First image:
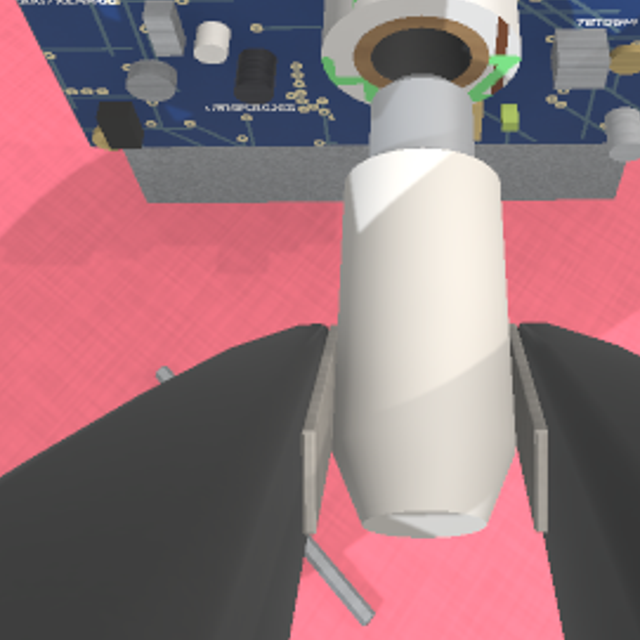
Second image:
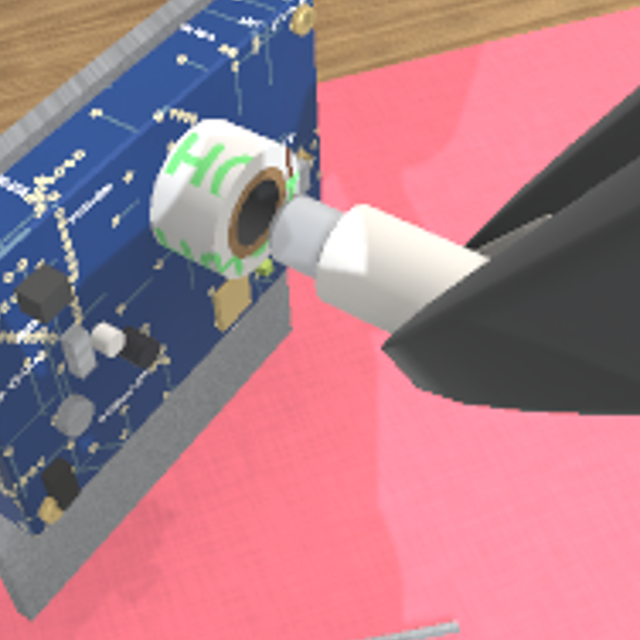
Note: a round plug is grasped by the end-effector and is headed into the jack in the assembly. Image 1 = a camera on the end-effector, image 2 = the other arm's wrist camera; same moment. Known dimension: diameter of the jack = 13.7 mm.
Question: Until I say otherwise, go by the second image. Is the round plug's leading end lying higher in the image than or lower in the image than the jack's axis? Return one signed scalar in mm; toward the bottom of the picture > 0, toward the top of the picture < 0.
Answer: +0.1
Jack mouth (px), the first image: (421, 58)
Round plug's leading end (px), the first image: (421, 94)
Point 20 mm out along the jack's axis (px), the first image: (422, 189)
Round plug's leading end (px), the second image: (282, 224)
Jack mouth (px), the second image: (257, 212)
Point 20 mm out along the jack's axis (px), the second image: (346, 253)
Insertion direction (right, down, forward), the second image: [-0.84, -0.37, 0.40]
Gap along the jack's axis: 5.8 mm
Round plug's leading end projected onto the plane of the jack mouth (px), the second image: (257, 213)
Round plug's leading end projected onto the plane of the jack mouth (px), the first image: (421, 58)
